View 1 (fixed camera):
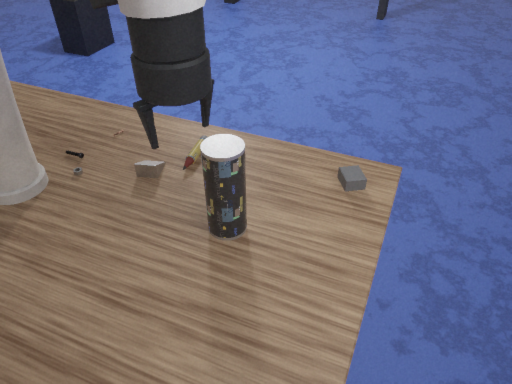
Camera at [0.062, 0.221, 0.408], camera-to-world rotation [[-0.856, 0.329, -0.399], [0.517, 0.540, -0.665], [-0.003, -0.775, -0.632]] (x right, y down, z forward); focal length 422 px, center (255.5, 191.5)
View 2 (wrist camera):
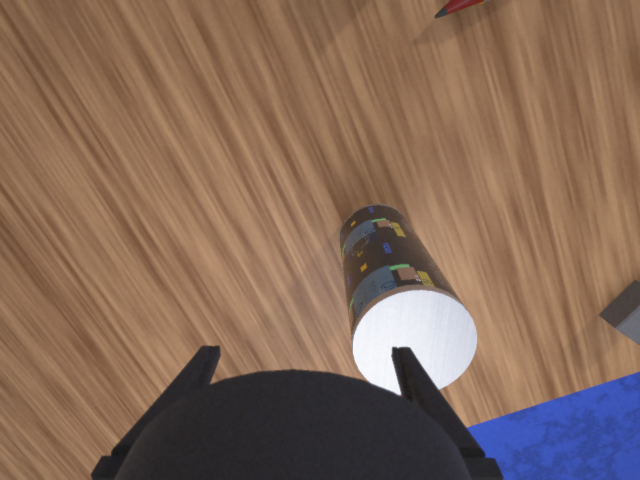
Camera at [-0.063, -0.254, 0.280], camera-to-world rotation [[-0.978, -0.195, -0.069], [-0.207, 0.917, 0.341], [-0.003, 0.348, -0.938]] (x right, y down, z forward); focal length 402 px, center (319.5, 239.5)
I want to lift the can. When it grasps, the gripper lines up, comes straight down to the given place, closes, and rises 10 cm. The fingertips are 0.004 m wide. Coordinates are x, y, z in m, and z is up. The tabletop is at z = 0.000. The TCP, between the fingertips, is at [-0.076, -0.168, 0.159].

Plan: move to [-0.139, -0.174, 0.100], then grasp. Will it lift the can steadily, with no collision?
No

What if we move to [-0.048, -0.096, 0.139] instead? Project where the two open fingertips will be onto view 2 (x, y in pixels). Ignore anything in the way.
[151, 442] and [283, 442]
